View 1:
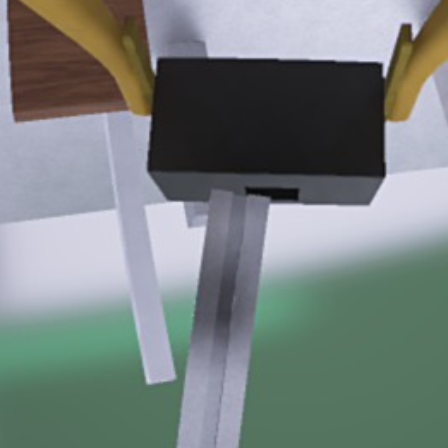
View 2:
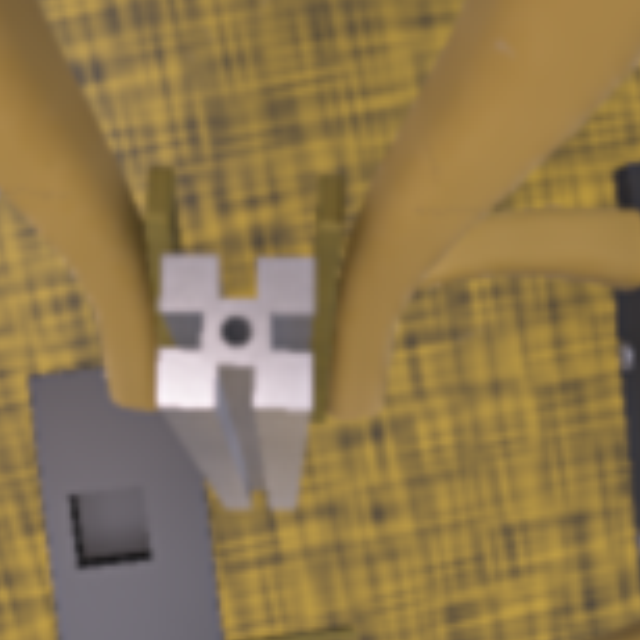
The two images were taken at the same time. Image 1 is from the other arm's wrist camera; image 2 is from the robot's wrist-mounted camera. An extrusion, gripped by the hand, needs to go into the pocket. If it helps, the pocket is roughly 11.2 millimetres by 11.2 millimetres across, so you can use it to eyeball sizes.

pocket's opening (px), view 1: [272, 193]
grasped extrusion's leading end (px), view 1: [239, 197]
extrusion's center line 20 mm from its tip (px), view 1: [223, 311]
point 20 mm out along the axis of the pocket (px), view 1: [269, 288]
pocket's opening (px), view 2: [110, 527]
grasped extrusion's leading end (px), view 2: [261, 475]
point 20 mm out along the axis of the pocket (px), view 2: [106, 535]
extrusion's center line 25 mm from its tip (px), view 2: [259, 461]
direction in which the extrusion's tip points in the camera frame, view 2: [-0.03, -0.01, 1.00]
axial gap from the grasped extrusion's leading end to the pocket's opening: 6.4 mm
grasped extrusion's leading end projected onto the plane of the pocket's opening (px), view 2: [259, 473]
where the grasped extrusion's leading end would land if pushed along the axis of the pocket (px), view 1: [240, 162]
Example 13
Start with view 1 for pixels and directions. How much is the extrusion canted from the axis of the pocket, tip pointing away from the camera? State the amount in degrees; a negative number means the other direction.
-4
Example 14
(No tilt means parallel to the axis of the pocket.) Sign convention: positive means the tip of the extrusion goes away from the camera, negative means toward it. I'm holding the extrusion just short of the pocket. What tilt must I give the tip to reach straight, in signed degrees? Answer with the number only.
4
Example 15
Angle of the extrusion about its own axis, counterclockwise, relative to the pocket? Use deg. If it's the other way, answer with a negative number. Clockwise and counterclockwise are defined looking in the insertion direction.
-8
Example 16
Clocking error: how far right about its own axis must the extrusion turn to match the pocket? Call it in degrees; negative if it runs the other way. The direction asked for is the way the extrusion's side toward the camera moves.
-8
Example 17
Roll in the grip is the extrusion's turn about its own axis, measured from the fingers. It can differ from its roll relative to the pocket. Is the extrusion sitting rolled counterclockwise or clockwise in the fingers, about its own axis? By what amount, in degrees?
1° counterclockwise
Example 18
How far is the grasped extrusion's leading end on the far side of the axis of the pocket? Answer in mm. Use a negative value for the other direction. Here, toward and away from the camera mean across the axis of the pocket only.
-22.7
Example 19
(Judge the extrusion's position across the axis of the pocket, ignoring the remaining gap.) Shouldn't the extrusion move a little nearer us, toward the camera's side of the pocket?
No
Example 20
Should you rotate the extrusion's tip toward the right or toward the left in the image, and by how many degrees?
Toward the left, 6°
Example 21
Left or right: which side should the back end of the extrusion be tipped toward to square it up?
Right
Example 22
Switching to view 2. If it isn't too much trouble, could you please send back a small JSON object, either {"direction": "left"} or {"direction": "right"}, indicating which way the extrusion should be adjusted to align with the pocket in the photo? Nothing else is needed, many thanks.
{"direction": "left"}
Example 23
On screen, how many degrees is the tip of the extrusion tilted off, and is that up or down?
6°, down
